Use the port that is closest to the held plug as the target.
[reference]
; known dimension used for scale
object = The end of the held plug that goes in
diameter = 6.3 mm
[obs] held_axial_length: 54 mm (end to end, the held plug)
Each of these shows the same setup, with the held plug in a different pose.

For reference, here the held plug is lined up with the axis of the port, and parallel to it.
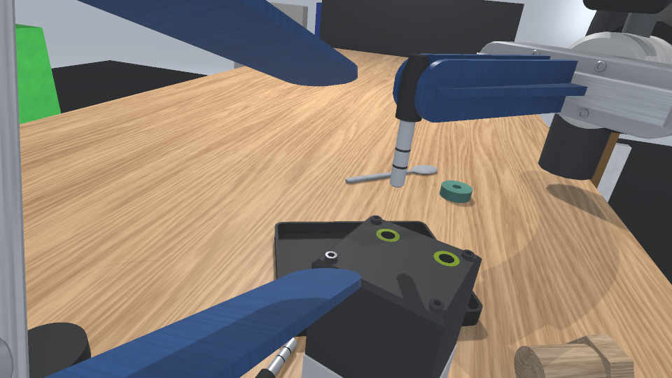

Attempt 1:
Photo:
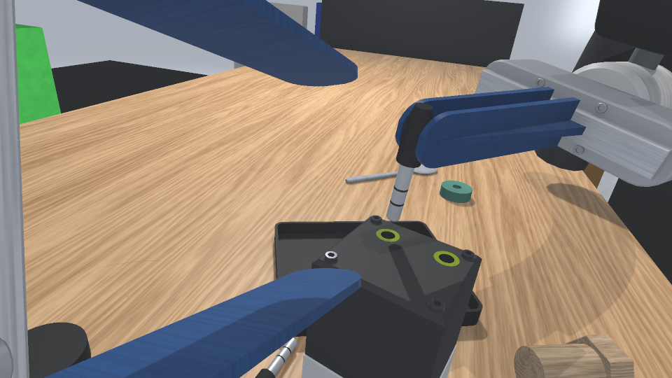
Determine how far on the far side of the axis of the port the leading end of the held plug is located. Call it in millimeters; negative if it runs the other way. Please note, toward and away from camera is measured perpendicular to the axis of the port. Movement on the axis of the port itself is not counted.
+1.1
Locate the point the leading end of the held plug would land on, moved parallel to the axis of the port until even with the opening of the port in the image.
x=389, y=234
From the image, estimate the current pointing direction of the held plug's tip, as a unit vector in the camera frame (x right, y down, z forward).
[-0.14, 0.83, 0.54]
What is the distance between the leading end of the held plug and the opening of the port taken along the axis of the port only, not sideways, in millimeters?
8.5 mm

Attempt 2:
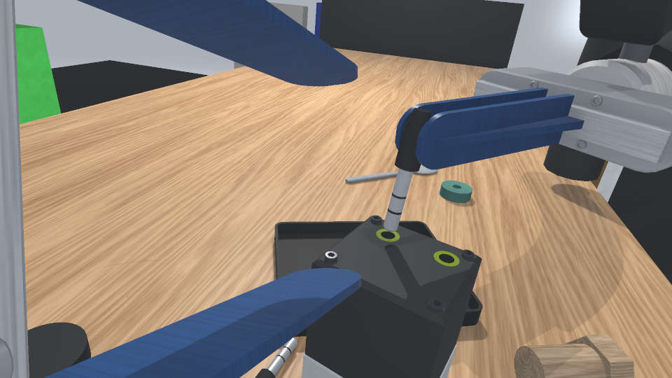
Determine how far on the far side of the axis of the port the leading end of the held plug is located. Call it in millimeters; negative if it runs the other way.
-3.7
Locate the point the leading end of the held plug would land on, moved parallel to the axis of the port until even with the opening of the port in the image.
x=388, y=239
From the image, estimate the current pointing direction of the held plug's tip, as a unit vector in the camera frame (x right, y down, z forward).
[-0.19, 0.91, 0.37]
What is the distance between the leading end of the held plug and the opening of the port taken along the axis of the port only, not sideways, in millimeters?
5.4 mm

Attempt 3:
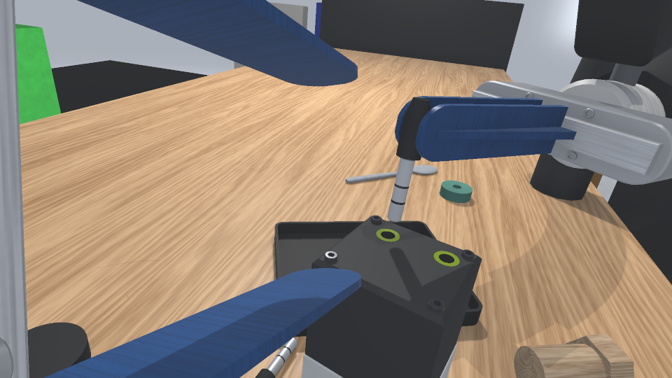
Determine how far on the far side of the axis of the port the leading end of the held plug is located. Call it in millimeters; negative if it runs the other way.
-1.4
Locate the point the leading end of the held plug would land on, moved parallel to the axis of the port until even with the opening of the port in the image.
x=390, y=237
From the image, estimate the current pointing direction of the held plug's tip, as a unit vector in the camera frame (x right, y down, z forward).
[-0.15, 0.92, 0.36]
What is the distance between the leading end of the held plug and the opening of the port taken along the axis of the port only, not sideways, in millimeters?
9.1 mm

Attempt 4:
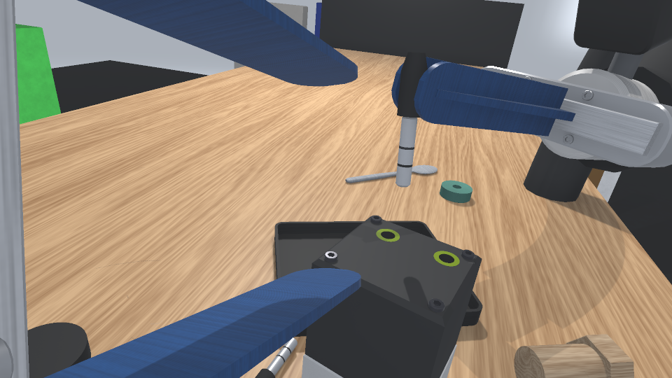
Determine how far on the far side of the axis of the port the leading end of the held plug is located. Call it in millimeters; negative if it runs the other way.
-0.6
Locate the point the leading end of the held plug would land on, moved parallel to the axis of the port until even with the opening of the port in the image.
x=393, y=236
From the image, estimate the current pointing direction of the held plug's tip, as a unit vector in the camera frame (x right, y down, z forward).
[-0.04, 0.95, 0.32]
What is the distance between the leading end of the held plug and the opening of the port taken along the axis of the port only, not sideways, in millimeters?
26.2 mm

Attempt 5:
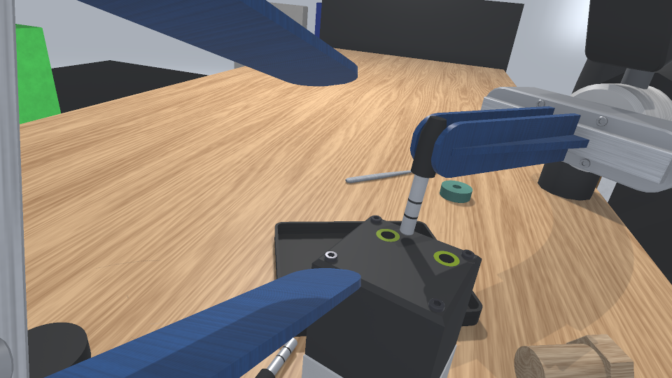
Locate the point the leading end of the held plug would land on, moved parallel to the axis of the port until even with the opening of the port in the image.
x=405, y=237
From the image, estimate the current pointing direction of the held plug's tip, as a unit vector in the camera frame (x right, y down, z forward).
[-0.17, 0.90, 0.39]
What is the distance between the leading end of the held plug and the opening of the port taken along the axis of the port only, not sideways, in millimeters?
2.2 mm

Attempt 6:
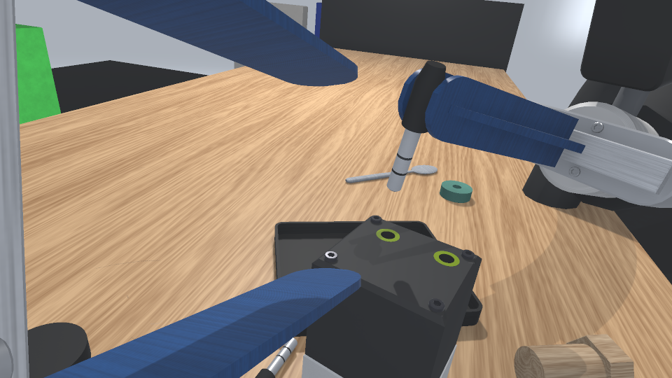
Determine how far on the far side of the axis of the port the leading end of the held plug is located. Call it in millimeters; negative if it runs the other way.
-4.0
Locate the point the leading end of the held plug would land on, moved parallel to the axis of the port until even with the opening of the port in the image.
x=384, y=239
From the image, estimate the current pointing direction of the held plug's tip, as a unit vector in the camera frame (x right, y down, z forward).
[-0.19, 0.79, 0.58]
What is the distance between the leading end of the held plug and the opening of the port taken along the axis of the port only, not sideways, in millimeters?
25.6 mm

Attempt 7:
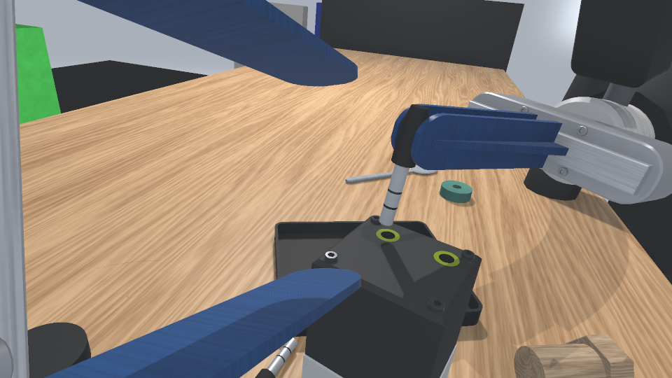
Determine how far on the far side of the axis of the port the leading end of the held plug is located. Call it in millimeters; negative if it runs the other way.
-1.5
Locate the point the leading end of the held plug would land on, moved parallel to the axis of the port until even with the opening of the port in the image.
x=383, y=235
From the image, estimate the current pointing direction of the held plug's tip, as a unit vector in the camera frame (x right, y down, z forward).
[-0.20, 0.90, 0.40]
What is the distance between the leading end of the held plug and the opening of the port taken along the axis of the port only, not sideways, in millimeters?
6.5 mm
